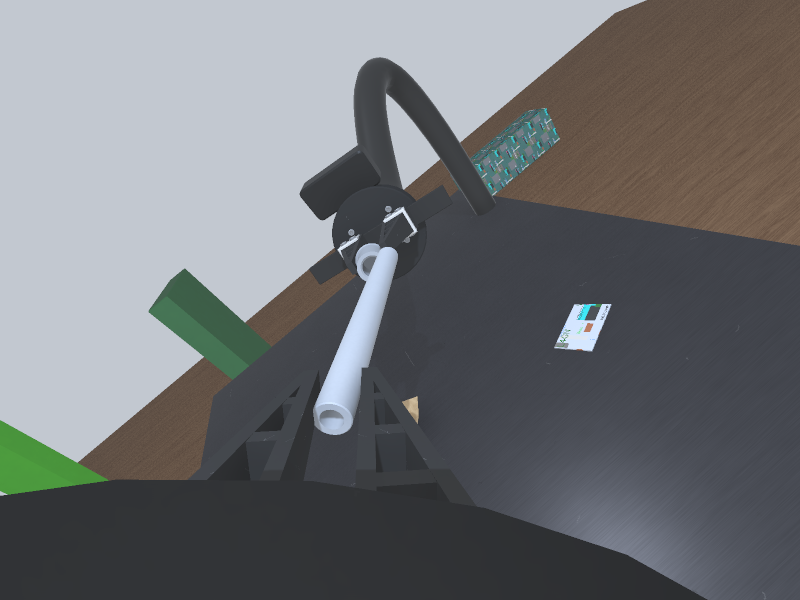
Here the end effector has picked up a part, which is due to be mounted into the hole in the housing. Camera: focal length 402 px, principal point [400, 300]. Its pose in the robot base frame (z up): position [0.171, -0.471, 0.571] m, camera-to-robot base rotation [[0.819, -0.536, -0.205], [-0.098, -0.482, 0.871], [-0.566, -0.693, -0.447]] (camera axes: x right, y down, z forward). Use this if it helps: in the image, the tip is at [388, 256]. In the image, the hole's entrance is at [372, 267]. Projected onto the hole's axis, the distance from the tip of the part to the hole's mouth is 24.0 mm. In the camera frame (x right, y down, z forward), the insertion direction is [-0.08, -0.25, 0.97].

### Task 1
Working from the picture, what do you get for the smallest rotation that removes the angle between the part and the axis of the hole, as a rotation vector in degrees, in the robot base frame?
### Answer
[-4, 3, 14]
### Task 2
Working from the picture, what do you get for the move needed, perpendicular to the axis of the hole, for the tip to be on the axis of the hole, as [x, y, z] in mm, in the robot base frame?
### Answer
[-11.1, -2.1, -2.9]
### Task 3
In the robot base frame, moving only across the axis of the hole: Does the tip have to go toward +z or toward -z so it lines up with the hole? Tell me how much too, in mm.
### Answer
3 mm -z
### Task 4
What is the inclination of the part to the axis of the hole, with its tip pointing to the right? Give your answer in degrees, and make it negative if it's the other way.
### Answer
9
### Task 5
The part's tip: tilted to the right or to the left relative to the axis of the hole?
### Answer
Right
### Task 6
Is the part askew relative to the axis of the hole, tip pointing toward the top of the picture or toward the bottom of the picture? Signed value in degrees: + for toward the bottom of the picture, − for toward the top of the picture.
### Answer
-11
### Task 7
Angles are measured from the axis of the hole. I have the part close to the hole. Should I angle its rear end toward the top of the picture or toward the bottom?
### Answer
Top
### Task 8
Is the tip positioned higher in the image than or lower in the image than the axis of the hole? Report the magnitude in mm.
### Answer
9 mm higher
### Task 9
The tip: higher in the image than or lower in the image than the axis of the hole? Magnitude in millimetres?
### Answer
9 mm higher
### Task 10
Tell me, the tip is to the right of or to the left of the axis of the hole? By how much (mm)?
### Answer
7 mm right
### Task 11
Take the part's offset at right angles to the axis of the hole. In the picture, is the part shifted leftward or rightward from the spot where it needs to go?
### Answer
It's shifted rightward.
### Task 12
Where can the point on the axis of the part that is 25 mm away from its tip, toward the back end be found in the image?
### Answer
[381, 276]
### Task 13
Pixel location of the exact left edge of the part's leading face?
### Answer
[377, 256]
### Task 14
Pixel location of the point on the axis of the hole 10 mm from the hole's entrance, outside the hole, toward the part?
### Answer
[372, 270]
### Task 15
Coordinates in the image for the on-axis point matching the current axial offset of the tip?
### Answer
[373, 275]
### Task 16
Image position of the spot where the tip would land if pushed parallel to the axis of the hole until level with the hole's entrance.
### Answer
[385, 250]
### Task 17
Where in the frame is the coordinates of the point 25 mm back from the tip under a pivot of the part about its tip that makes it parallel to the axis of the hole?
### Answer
[390, 265]
